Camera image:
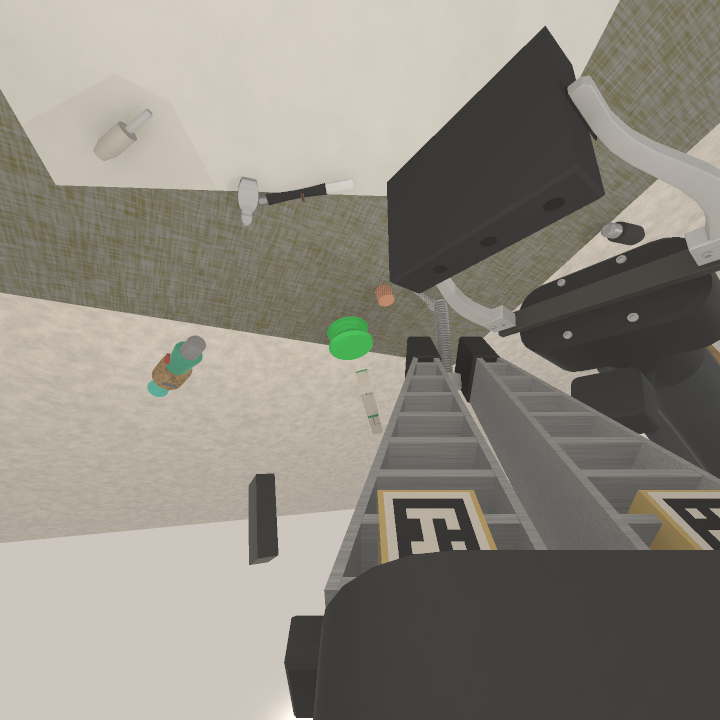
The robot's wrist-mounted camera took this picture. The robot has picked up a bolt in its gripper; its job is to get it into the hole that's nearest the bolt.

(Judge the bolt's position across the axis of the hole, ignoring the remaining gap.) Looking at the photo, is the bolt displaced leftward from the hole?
Yes
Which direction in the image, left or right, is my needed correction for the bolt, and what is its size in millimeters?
Right, 0.7 mm
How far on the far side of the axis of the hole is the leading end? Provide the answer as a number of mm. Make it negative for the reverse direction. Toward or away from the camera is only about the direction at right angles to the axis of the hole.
-0.6
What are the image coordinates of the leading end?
(440, 302)
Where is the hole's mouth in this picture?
(439, 269)
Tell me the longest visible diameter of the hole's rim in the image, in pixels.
15 px
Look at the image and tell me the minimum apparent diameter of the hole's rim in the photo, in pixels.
8 px
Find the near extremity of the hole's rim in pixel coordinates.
(439, 265)
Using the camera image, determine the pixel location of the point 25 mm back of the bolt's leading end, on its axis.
(444, 357)
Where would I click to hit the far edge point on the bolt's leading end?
(440, 305)
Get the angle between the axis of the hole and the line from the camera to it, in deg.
59°
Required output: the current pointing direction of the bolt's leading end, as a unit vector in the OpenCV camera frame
[0.00, -0.96, 0.30]
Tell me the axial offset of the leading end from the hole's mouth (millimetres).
16.3 mm
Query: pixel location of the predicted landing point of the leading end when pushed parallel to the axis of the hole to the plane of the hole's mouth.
(438, 269)
